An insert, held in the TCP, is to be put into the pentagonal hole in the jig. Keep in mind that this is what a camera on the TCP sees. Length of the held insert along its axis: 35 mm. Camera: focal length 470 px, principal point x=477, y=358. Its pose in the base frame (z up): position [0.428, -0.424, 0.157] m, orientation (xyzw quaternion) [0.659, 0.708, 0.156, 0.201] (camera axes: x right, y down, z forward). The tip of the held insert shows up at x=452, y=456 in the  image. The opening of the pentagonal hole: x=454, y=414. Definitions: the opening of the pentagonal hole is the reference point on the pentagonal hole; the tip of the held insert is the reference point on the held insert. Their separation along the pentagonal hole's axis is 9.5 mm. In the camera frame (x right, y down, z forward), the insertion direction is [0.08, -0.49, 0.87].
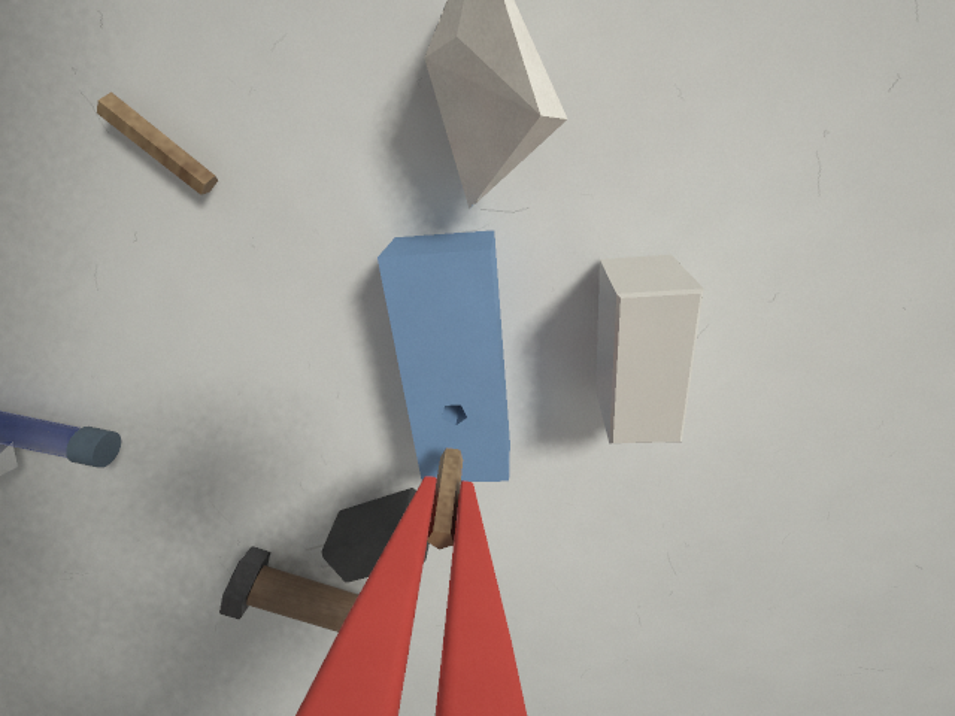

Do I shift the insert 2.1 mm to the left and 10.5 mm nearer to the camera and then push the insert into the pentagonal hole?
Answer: No. Twist the insert 13° anticlockwise, as seen from its back end. Then make that move, and guide it straight in.
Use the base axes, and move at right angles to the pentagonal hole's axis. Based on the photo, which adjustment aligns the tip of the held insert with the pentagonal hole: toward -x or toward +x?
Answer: -x
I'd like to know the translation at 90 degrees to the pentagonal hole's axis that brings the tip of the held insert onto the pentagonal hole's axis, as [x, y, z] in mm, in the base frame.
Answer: [-10.7, -0.8, 0.0]
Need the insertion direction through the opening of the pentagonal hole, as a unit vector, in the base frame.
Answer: [0.00, 0.00, -1.00]
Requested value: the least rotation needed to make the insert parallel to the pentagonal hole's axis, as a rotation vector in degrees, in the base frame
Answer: [2, -1, 0]
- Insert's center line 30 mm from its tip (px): x=442, y=526
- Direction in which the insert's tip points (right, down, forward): [0.05, -0.50, 0.86]
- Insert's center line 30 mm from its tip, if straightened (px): x=439, y=525
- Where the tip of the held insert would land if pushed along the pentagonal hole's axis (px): x=455, y=438
